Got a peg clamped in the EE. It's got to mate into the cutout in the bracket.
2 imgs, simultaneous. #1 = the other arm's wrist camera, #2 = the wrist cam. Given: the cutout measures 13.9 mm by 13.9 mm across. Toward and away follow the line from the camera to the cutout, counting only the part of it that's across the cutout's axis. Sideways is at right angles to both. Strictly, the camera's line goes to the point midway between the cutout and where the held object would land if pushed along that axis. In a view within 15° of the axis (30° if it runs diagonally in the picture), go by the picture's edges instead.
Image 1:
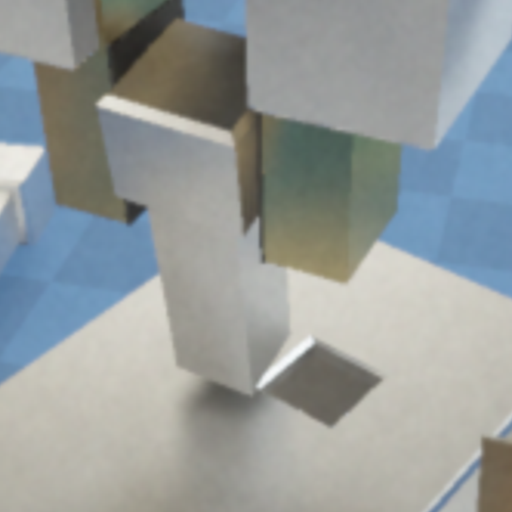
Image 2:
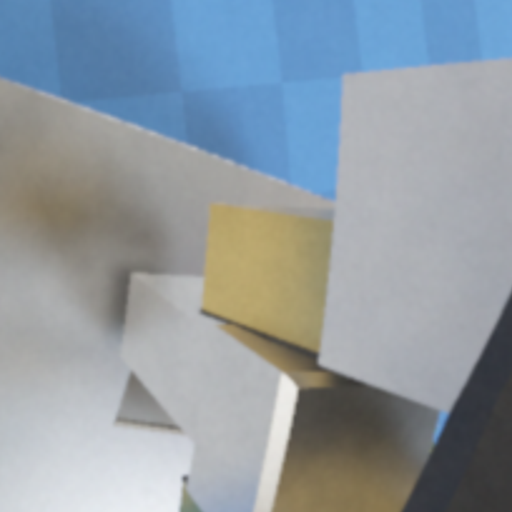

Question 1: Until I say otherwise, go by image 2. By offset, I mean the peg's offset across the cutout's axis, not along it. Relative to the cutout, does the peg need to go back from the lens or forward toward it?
Back from the lens, 9.2 mm.
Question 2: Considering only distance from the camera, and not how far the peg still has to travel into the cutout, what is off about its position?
It is too close to the camera
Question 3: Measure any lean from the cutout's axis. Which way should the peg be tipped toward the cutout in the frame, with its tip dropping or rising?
dropping
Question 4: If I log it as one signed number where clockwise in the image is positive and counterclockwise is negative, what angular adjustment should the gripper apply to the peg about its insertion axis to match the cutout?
12°
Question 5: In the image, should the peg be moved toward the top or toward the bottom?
Bottom
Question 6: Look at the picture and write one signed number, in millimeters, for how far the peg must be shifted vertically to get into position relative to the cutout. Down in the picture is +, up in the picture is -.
+10.2 mm
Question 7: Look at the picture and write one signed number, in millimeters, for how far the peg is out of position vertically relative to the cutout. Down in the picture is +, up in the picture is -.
-10.2 mm
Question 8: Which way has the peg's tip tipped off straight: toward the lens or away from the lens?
Away from the lens, by 8°.
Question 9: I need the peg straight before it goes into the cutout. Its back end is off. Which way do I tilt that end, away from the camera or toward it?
Away from the camera.
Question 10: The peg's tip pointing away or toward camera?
away
